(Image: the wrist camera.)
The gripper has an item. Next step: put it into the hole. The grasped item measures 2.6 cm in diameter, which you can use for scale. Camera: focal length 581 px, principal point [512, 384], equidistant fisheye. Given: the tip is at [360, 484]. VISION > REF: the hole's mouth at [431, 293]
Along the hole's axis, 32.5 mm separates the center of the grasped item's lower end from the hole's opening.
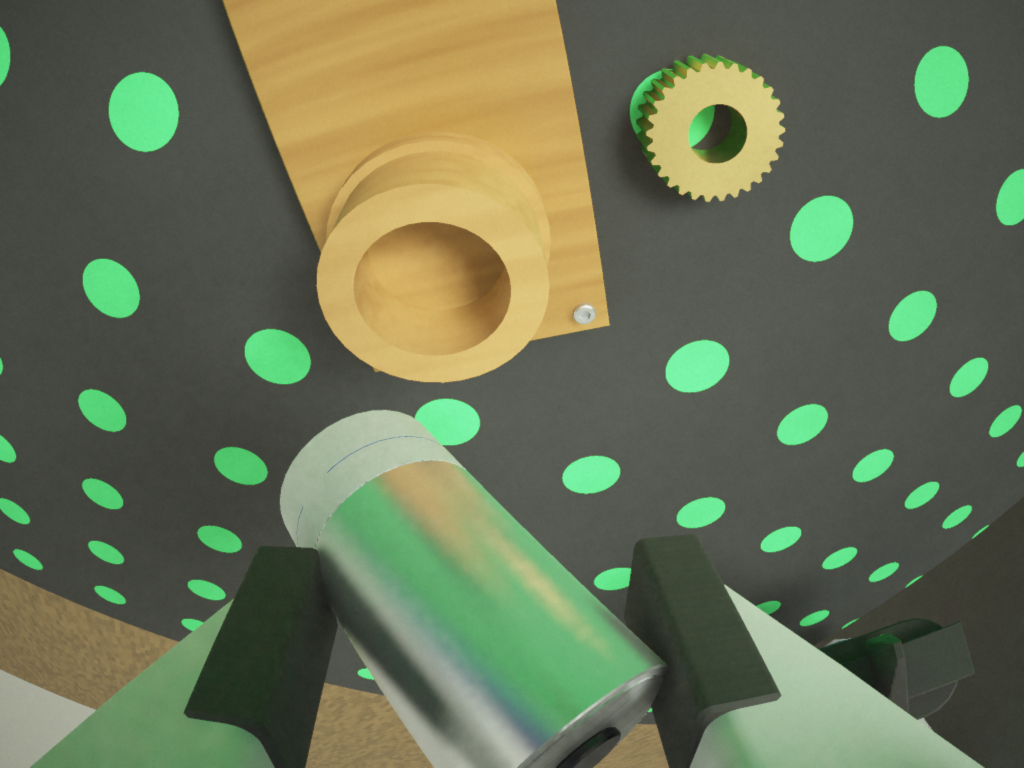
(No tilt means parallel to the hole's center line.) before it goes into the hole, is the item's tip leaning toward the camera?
no
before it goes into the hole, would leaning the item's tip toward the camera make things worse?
no
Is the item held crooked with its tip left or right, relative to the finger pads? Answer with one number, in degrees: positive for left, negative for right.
+33
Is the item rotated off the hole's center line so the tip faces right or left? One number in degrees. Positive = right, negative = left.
-31
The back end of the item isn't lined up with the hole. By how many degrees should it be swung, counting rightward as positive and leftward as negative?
-31°
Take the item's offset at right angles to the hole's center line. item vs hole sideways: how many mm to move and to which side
6.9 mm, right
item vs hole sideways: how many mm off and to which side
6.9 mm, left
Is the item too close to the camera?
No.
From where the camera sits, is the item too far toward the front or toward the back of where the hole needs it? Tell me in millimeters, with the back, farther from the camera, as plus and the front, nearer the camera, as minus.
+14.3 mm
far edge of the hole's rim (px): [420, 354]
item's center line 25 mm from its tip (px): [448, 600]
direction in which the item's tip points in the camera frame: [-0.59, -0.46, 0.66]
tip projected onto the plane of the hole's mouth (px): [384, 350]
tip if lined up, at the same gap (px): [417, 425]
